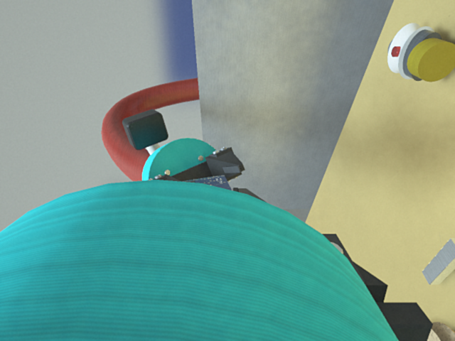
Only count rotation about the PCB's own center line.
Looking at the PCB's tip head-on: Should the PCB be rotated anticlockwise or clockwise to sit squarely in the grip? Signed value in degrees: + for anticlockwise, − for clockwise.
8
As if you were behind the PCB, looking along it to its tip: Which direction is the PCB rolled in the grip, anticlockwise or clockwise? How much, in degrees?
8° anticlockwise
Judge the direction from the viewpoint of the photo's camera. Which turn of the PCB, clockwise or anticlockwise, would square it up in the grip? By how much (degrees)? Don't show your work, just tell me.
8° clockwise
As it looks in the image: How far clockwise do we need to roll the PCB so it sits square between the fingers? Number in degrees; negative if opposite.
8
